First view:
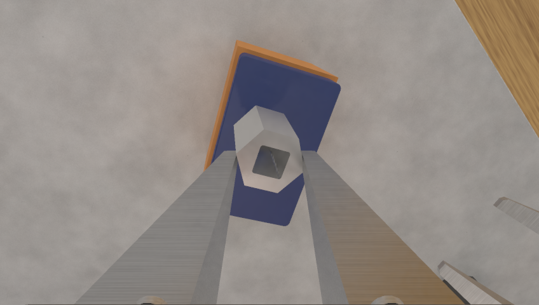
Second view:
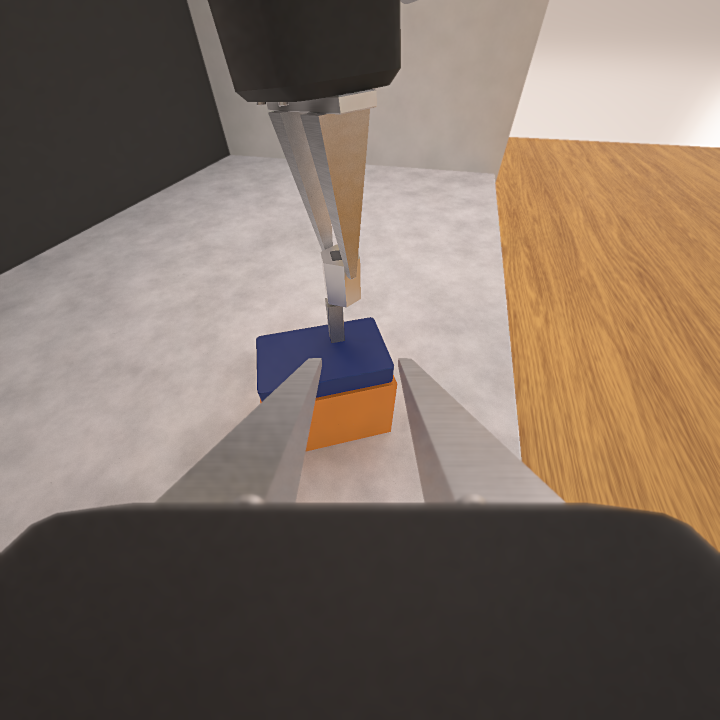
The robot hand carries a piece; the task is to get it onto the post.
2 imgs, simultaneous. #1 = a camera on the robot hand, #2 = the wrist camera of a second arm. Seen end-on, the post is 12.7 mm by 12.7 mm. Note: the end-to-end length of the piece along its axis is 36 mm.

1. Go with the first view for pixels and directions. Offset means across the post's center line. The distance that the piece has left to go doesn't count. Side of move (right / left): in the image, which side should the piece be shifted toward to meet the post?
Left
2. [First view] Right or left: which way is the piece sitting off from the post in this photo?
right
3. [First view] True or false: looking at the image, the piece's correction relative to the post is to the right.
False
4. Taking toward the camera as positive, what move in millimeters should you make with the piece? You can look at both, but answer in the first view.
-7.9 mm
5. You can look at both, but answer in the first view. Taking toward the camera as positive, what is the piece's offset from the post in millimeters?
7.9 mm
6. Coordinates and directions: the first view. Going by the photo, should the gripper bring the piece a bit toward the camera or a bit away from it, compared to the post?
A bit away from the camera, 7.9 mm.
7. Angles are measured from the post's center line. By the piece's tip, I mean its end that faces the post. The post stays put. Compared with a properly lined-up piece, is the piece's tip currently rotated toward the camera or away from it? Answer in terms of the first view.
The tip is rotated 1.8° toward the camera.
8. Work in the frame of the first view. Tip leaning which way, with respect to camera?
Toward the camera.
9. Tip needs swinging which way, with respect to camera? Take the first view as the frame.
Away from the camera.
